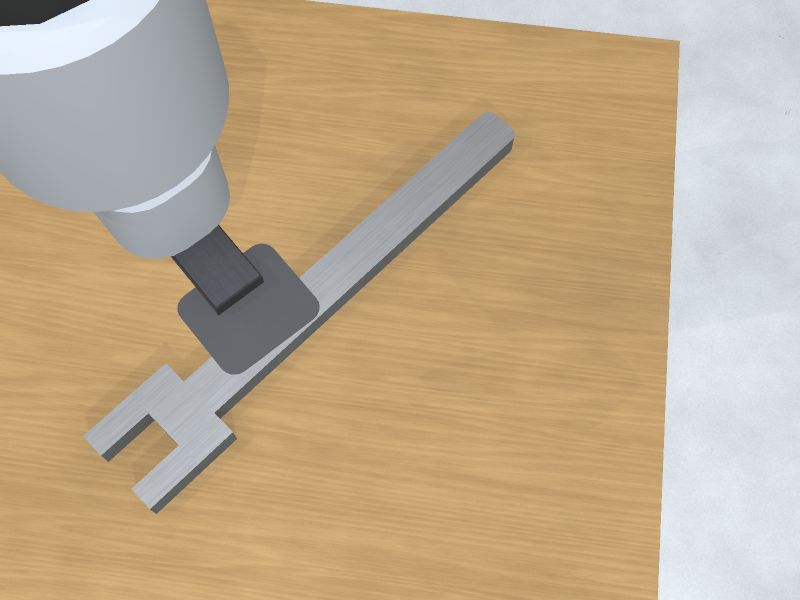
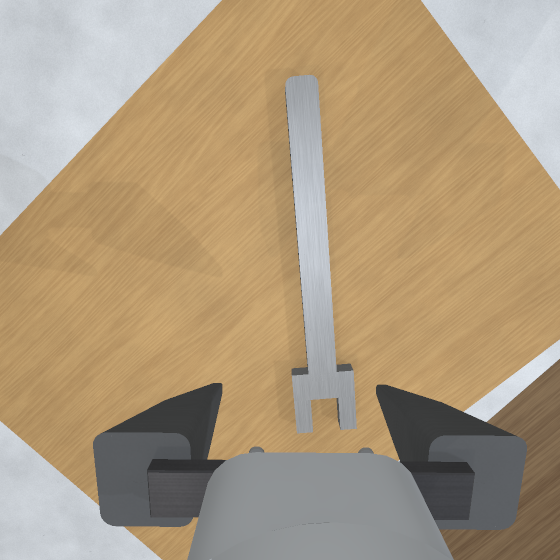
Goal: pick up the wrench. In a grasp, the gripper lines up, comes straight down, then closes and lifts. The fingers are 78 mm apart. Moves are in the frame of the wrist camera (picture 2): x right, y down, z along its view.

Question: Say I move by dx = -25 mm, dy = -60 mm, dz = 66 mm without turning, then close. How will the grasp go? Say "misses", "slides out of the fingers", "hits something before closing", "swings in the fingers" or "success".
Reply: hits something before closing

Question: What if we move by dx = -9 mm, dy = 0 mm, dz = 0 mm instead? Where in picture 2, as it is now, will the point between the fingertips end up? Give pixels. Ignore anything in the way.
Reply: [281, 388]

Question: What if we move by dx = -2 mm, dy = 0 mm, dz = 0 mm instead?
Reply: [294, 388]

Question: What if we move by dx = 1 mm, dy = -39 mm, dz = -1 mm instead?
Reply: [300, 312]

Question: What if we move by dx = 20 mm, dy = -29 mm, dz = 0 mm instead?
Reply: [338, 330]

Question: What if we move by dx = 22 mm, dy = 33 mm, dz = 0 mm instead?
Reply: [342, 452]

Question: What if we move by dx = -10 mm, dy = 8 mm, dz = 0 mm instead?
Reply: [279, 405]

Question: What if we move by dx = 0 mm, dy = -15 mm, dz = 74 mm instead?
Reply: [293, 335]

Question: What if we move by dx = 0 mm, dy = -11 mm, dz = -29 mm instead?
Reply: [302, 384]
